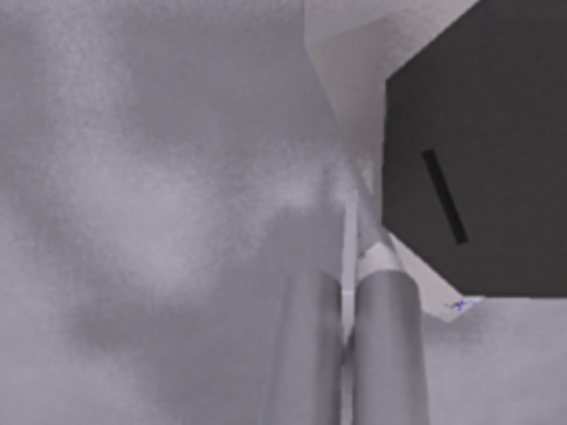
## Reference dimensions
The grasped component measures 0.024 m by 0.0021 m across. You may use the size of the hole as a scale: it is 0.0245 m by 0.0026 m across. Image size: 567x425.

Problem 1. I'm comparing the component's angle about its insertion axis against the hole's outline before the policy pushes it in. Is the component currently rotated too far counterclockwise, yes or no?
No.
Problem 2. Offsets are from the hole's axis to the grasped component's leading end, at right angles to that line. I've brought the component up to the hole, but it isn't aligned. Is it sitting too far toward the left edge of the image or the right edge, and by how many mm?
The left edge, 19.6 mm
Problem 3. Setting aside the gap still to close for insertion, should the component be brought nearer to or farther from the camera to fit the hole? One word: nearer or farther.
nearer
